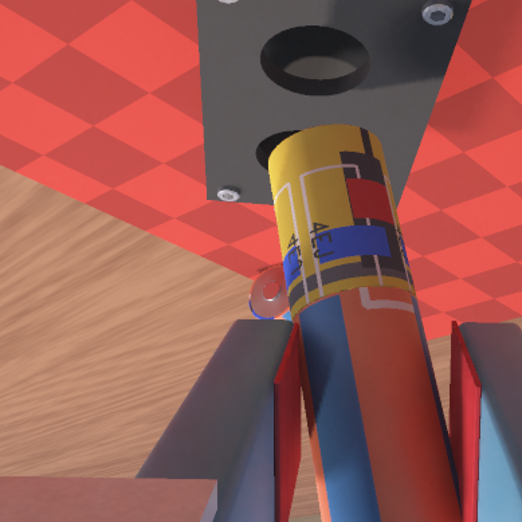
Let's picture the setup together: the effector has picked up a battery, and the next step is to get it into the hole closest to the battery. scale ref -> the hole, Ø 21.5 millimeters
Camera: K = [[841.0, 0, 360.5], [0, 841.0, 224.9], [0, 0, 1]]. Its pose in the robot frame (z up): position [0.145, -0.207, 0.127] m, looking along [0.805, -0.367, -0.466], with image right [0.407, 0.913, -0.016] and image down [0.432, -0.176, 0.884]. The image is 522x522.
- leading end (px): (325, 157)
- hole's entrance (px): (315, 62)
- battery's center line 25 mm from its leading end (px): (348, 279)
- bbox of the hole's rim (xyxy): [260, 25, 370, 96]
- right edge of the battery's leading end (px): (381, 151)
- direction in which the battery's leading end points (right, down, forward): [-0.18, -0.86, 0.48]
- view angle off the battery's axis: 57°
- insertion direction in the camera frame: [0.02, -0.88, 0.47]
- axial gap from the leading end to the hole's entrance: 0.0214 m
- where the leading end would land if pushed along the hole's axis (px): (329, 64)

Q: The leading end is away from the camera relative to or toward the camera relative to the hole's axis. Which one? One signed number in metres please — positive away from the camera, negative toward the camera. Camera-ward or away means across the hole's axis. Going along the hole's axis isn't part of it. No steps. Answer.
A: +0.0001

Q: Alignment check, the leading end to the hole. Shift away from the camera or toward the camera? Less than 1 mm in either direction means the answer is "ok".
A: ok

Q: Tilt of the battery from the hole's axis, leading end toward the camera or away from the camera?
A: away

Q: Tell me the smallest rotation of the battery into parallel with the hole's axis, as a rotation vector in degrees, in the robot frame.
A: [11, -4, 0]

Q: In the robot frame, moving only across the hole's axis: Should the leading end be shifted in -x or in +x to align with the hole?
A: -x

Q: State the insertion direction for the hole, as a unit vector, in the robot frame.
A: [0.00, 0.00, -1.00]

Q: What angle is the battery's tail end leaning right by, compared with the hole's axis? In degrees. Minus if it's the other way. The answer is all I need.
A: +11
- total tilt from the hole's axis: 11°
